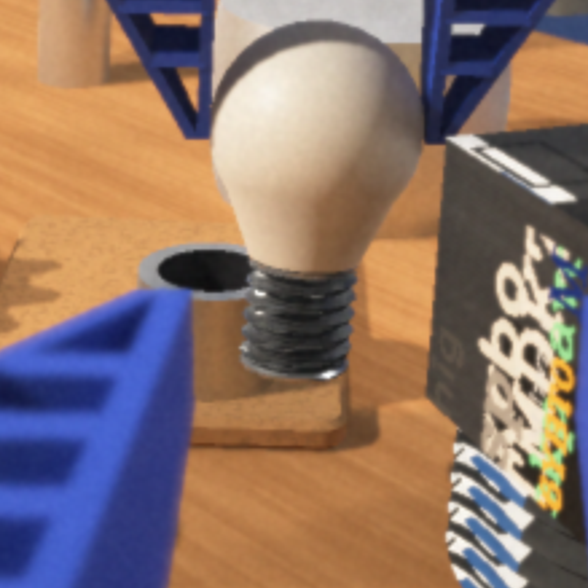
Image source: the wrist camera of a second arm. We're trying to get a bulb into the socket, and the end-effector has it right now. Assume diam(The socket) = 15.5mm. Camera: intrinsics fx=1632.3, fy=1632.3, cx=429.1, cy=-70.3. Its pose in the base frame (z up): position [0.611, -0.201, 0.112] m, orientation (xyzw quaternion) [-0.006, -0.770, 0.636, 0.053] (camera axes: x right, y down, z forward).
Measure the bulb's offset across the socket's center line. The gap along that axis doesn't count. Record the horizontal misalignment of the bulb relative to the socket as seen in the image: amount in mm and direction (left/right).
11.6 mm right
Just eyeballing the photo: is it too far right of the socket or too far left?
It's too far right.
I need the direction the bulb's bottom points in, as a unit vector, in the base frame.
[0.04, 0.10, -0.99]
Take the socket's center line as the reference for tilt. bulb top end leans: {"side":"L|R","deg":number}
{"side":"R","deg":2}
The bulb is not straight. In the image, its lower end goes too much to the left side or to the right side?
left
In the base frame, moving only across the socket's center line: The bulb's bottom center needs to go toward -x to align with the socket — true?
no
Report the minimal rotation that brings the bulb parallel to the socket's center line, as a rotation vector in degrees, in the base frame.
[-6, 2, 0]
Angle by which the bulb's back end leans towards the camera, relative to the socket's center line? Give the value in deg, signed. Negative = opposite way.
-6
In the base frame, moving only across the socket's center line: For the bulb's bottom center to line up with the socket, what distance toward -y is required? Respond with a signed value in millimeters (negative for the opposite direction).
30.9
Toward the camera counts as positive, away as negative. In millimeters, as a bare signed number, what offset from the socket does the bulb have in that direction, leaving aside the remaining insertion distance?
31.0
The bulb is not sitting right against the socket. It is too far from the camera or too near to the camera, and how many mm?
Too near to the camera, by 31.0 mm.
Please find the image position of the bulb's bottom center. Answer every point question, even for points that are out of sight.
[294, 365]
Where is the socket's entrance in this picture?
[212, 270]
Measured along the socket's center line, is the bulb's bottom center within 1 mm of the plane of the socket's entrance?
yes
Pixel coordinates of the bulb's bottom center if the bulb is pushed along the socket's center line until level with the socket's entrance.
[293, 371]
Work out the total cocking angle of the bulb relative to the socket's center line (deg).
6°
